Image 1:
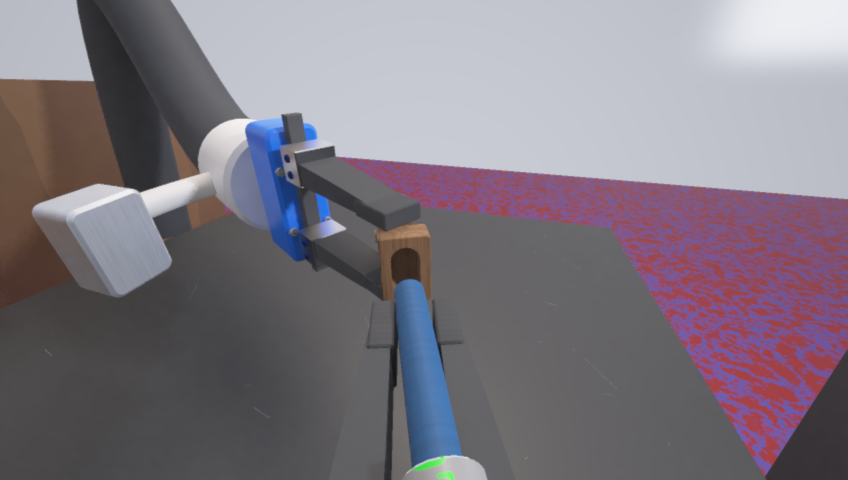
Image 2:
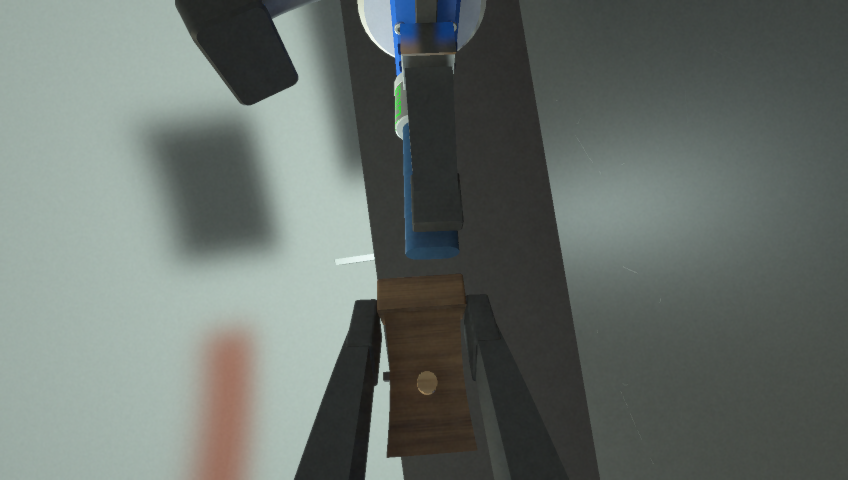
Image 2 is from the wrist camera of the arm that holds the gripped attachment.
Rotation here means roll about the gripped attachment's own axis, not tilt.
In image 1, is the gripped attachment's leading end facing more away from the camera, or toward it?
toward
